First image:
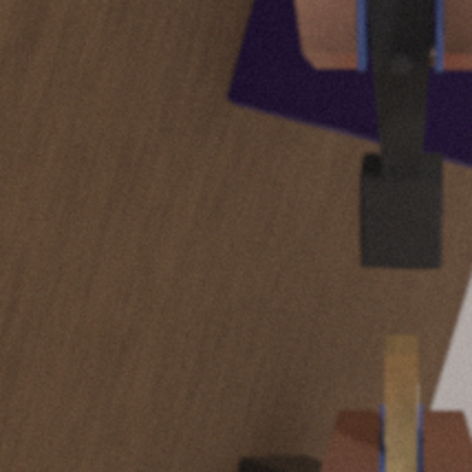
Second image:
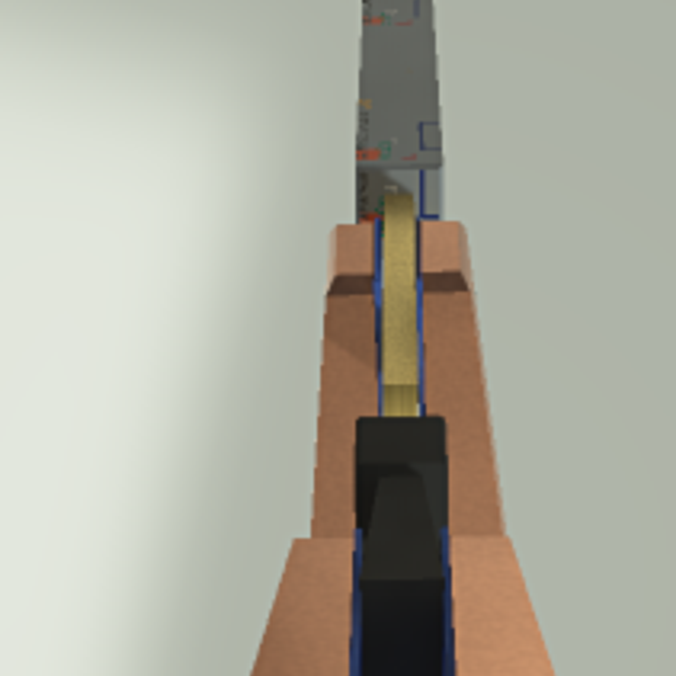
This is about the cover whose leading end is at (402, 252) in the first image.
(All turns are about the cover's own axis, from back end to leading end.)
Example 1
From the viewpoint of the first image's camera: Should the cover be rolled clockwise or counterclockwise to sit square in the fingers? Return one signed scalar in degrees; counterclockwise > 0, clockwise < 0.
0

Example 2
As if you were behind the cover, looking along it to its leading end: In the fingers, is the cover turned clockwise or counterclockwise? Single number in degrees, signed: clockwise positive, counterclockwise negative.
0
